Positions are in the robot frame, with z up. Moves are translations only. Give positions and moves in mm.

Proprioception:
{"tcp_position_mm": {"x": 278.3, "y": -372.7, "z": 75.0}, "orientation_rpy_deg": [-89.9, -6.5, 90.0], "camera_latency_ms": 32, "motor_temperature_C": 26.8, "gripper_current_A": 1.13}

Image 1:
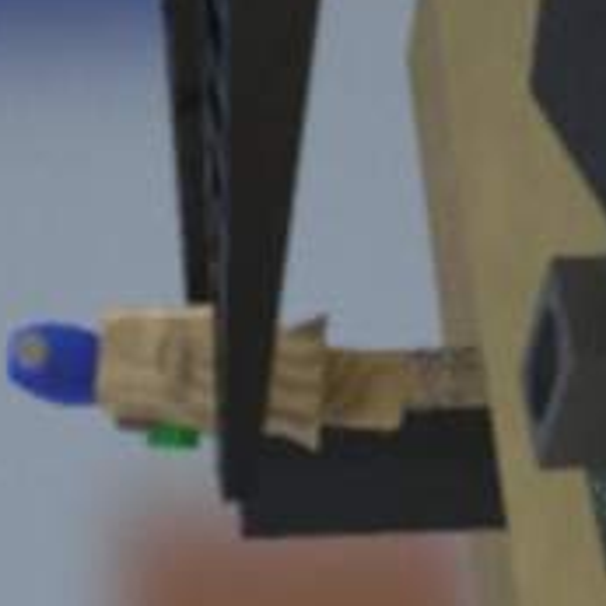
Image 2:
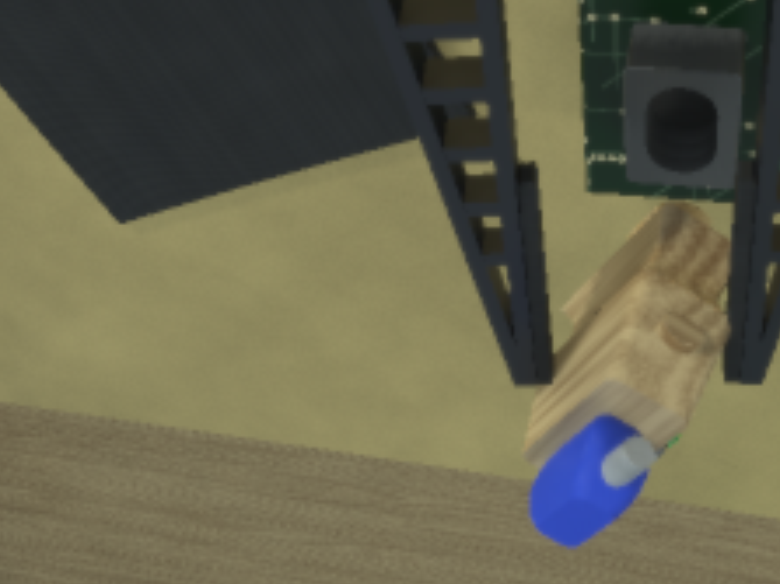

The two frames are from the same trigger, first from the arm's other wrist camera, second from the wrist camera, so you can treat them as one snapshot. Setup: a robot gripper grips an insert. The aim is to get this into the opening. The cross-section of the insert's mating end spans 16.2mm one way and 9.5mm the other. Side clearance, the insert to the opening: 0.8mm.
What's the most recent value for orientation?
[-89.9, -6.5, 90.0]
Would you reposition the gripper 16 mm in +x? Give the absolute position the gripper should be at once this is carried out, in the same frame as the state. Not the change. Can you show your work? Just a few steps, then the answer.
Now at {"x": 278.3, "y": -372.7, "z": 75.0}
Move by {"x": 16.0, "y": 0.0, "z": 0.0}
x: 278.3 + 16.0 = 294.3
y: -372.7 + 0.0 = -372.7
z: 75.0 + 0.0 = 75.0
Answer: {"x": 294.3, "y": -372.7, "z": 75.0}
